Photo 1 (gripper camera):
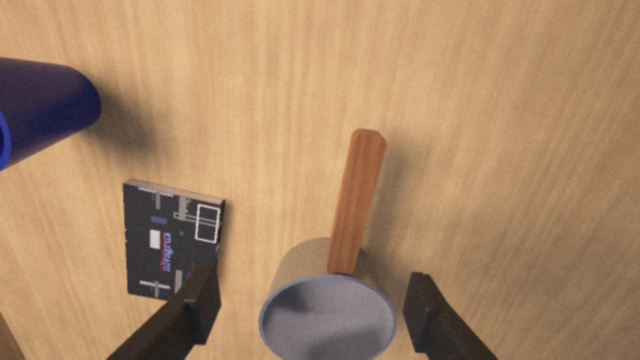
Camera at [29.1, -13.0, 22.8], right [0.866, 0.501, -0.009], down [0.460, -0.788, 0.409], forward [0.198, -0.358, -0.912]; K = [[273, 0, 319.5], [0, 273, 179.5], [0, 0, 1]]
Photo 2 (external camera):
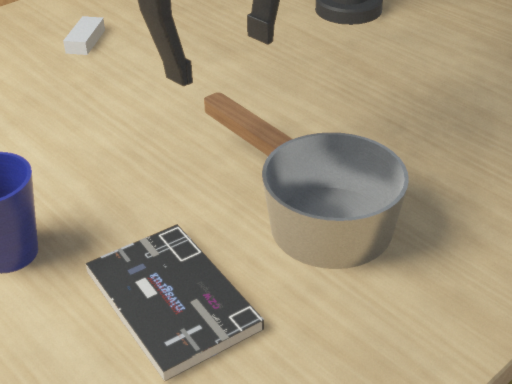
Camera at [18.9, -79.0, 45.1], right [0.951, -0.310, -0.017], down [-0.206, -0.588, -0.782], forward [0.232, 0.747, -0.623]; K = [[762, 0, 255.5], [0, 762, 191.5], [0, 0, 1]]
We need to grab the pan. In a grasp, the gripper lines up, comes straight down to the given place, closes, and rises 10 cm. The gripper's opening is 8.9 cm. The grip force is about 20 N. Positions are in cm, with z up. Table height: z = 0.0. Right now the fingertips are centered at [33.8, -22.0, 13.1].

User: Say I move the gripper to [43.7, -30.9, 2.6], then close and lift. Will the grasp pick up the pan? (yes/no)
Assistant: yes

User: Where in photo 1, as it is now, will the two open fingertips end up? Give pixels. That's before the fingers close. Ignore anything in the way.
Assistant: [314, 300] and [402, 304]

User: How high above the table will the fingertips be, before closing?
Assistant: 2.6 cm

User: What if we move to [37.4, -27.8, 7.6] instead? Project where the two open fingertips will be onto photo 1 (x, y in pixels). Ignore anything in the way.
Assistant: [260, 298] and [376, 302]

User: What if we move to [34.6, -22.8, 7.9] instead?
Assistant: [252, 239] and [386, 244]

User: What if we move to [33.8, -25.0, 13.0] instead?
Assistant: [198, 322] and [370, 328]

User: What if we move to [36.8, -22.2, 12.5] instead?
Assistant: [275, 301] and [446, 308]
